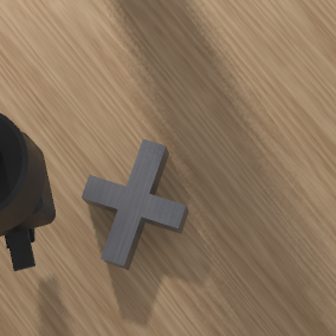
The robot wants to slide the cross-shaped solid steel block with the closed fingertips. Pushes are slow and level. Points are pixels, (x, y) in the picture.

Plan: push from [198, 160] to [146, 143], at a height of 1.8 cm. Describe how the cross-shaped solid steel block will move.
It slides, and turns counterclockwise by about 20° (seen from above).

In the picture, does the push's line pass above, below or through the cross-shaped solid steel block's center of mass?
Above it

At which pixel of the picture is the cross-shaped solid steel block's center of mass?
[135, 204]

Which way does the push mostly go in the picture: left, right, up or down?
left
